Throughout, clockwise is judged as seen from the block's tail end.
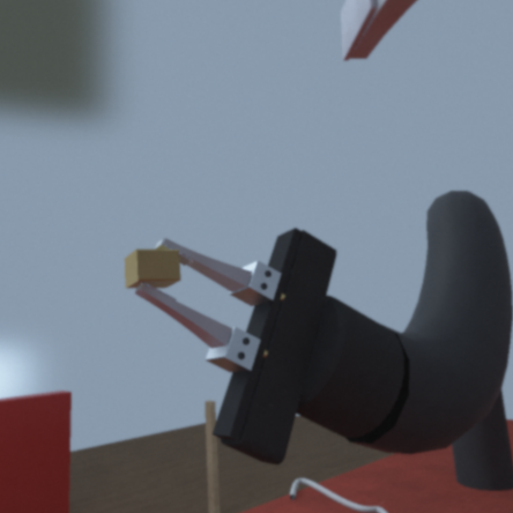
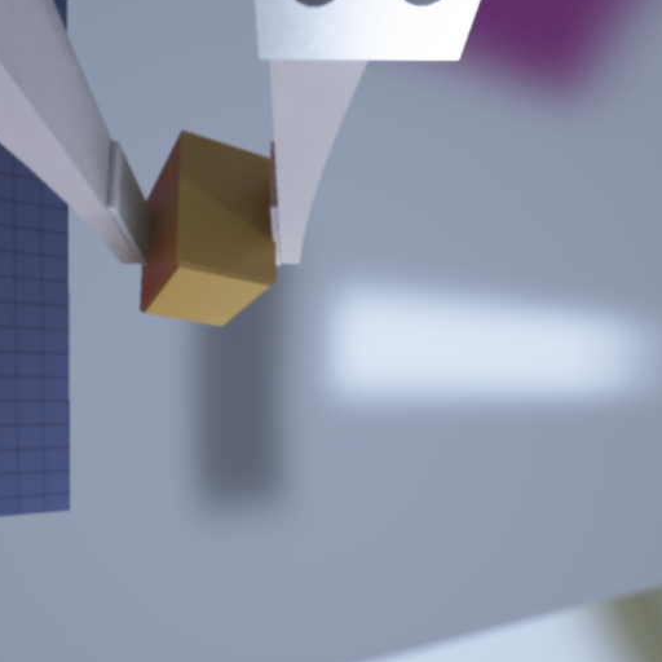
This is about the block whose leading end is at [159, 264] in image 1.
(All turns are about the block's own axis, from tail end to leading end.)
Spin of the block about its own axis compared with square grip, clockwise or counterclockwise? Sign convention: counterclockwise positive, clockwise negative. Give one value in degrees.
-27.8
